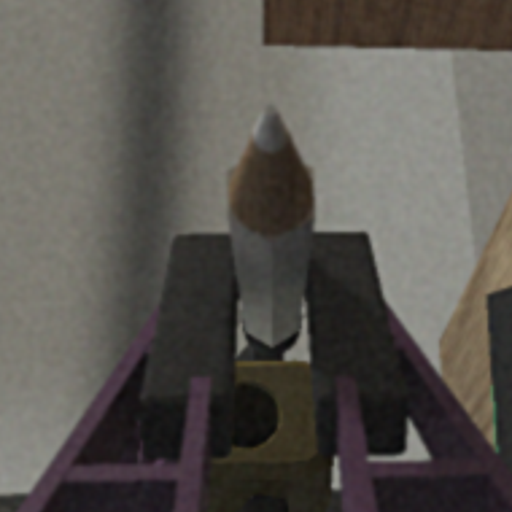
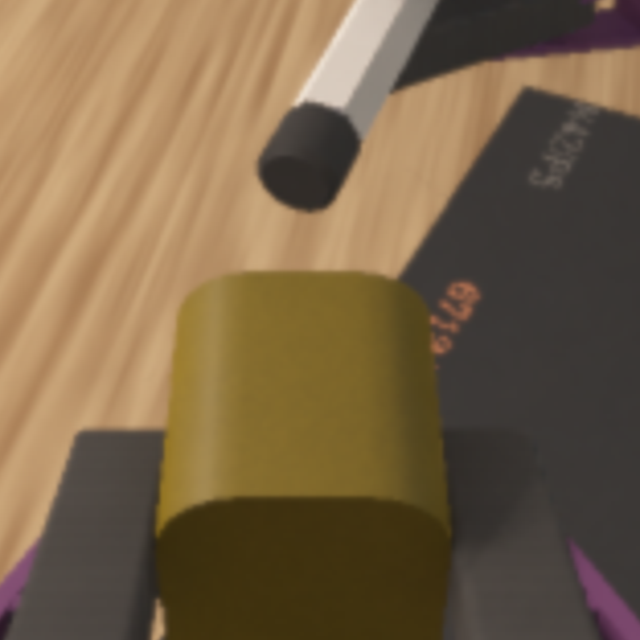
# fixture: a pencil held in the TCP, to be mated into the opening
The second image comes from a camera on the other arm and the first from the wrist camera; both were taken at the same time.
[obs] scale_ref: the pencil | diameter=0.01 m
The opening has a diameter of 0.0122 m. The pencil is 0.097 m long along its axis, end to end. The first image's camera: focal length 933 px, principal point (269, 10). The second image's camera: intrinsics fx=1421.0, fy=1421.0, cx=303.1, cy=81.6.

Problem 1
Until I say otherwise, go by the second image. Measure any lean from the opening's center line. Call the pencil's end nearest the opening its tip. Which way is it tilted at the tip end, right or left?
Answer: left
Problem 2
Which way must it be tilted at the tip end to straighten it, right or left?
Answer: right
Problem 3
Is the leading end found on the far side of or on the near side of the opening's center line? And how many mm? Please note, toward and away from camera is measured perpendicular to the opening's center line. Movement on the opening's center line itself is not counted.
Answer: far side, 5.0 mm
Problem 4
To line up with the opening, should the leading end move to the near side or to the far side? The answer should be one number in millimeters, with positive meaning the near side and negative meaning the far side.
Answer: +5.0
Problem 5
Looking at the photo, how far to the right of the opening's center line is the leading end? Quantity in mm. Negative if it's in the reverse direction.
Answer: -1.5
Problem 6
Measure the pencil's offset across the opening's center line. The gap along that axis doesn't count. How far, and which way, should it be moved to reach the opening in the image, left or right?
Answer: 1.5 mm right
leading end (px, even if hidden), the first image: (271, 325)
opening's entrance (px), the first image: (247, 414)
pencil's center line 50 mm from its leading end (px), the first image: (271, 253)
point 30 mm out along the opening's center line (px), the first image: (242, 331)
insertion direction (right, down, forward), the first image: [0.01, 0.75, 0.66]
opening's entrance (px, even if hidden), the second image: (308, 353)
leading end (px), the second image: (294, 184)
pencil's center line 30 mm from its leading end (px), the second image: (377, 36)
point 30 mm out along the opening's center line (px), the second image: (308, 145)
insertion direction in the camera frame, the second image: [0.00, 0.62, -0.79]
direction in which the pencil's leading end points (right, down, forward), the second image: [-0.35, 0.58, -0.74]
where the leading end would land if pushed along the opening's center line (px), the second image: (292, 388)
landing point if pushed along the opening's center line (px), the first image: (273, 406)
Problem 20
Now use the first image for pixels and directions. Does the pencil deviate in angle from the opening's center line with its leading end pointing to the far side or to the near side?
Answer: far side
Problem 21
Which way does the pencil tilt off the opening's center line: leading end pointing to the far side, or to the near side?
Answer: far side
